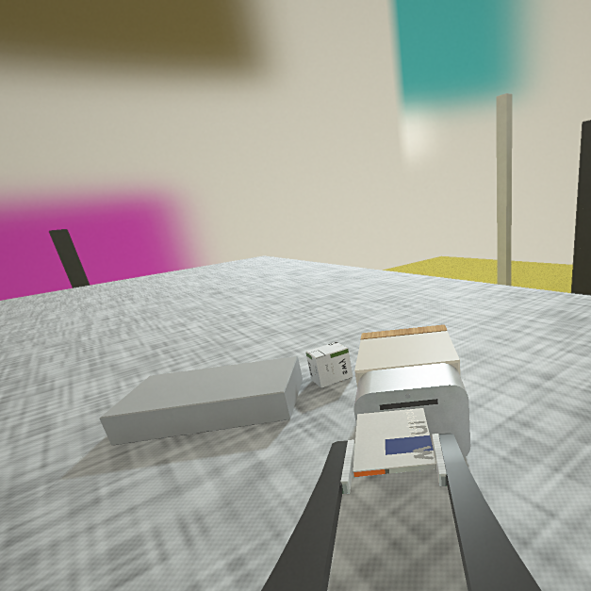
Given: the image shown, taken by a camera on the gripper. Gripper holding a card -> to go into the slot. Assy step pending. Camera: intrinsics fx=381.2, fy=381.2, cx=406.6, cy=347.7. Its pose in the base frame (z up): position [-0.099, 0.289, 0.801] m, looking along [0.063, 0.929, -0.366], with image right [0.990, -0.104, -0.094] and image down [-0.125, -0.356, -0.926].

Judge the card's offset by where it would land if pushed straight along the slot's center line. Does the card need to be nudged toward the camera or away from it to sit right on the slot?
Away from it
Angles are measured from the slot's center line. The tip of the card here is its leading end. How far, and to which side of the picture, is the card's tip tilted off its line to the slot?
2° to the left
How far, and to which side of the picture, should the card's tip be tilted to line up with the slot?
2° to the right
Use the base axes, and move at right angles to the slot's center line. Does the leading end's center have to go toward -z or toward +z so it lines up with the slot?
-z
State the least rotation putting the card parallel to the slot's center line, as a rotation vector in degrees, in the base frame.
[0, 0, -2]
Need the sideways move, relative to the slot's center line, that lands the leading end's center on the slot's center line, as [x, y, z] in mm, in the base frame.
[6.8, -0.4, -7.7]
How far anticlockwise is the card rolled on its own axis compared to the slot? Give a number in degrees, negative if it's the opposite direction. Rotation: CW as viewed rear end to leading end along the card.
-2
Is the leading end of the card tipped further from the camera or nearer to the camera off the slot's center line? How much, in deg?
0°
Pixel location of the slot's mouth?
(408, 404)
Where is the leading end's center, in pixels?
(390, 413)
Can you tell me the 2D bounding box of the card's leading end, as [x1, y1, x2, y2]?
[357, 407, 423, 418]
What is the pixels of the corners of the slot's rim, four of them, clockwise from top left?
(379, 404), (437, 398), (438, 404), (380, 410)
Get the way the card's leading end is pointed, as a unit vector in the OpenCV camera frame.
[-0.08, -0.35, 0.93]
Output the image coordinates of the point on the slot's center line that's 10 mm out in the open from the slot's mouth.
(410, 417)
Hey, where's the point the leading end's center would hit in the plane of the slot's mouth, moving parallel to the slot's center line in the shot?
(390, 389)
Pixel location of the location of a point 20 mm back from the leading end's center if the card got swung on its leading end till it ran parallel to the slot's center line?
(390, 446)
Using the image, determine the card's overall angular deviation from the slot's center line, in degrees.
2
